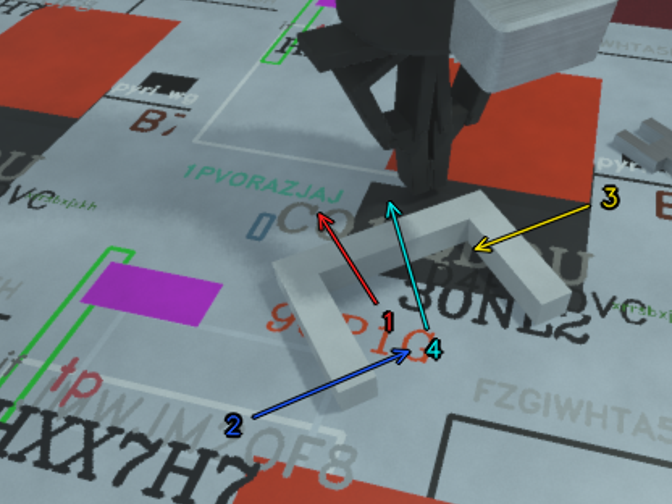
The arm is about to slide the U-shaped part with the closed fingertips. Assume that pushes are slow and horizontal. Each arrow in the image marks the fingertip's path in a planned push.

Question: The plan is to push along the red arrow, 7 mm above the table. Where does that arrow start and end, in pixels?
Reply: From (376, 303) to (319, 214)

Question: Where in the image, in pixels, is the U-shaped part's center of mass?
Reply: (409, 273)

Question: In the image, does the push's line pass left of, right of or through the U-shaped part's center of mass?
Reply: Left of it

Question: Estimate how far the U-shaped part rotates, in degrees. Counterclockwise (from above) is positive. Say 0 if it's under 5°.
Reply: -22
